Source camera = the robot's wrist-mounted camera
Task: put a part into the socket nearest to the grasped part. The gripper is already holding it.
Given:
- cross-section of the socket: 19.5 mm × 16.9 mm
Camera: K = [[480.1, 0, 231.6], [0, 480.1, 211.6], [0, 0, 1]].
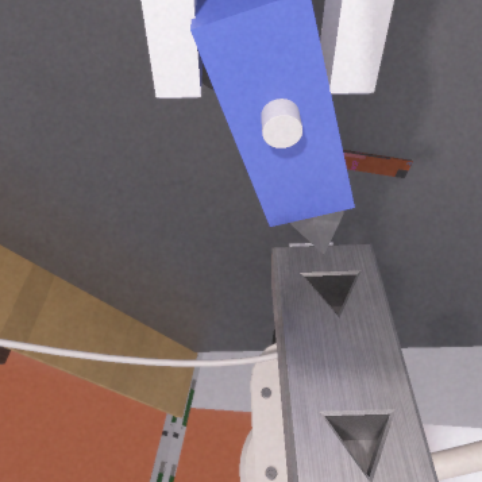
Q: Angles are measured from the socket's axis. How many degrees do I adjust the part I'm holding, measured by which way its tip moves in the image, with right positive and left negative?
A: -15.2°
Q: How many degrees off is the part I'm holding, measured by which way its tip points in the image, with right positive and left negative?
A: 15.2°
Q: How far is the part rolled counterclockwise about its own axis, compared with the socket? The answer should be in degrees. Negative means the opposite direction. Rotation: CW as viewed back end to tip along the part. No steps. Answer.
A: 0.0
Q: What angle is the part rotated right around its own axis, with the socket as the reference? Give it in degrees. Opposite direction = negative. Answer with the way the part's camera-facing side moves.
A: 0.0
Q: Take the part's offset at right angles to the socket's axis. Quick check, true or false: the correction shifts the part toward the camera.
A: True
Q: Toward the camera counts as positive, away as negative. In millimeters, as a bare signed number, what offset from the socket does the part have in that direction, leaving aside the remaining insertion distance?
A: -5.2
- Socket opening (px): (333, 286)
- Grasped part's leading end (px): (319, 231)
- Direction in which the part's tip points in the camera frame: [0.31, 0.66, 0.68]
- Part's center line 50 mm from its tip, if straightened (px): (335, 106)
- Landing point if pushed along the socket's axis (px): (314, 271)
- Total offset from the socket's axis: 9.1 mm
